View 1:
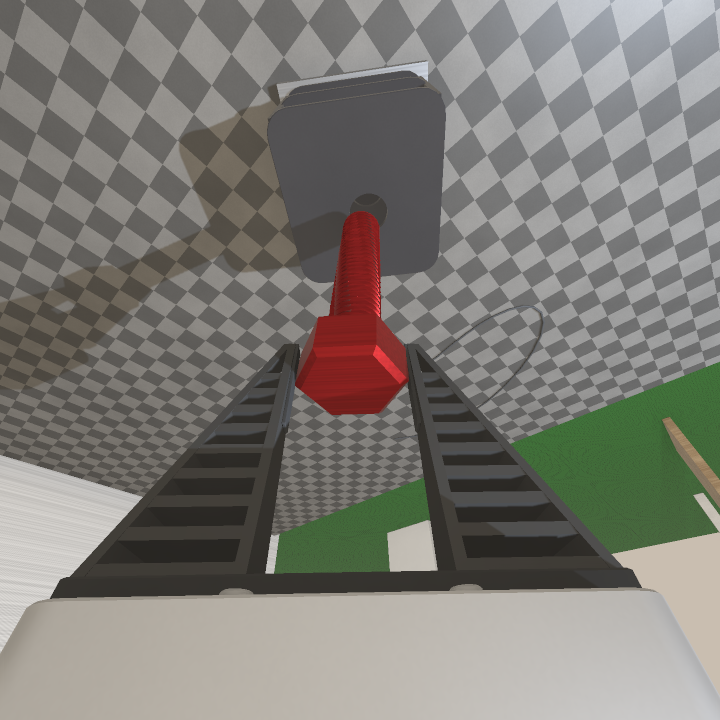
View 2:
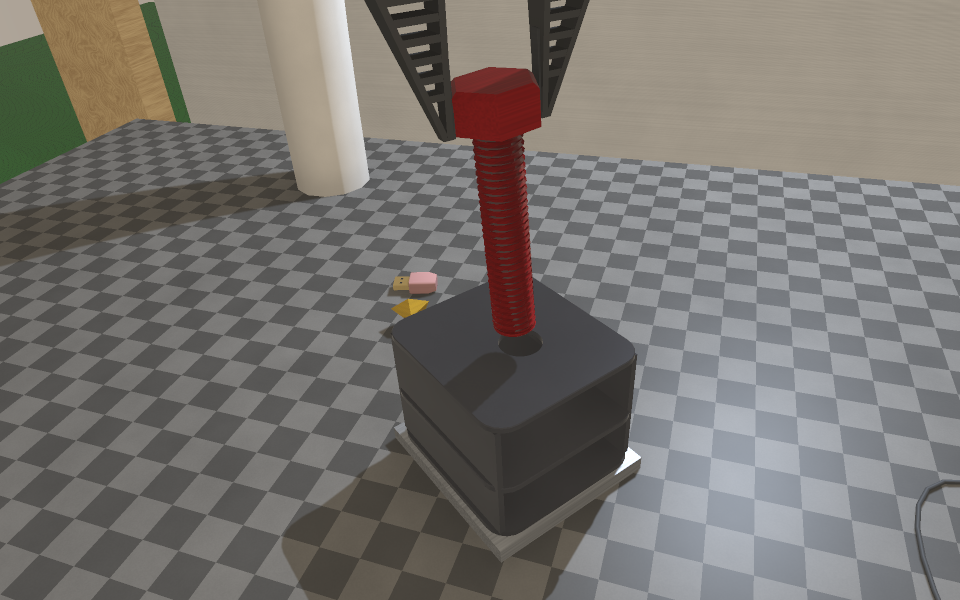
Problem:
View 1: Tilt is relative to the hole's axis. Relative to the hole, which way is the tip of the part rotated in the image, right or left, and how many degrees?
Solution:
Right, 3 degrees
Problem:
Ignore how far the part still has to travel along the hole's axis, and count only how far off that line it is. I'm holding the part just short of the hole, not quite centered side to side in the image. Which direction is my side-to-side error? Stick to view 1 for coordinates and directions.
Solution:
Leftward.
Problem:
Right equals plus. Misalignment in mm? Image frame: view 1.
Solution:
-4.6 mm
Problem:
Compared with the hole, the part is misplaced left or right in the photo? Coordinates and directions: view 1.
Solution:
Left
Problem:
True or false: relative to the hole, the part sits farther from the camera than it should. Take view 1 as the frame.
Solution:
True
